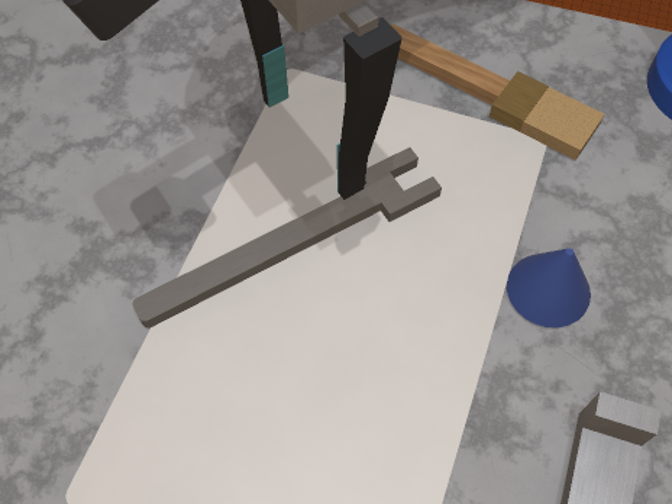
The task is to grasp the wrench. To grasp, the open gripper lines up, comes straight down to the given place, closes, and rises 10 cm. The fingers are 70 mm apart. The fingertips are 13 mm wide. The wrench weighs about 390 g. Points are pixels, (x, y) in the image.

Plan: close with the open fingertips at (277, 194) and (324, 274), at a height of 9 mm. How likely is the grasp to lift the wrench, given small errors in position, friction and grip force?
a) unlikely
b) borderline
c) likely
b
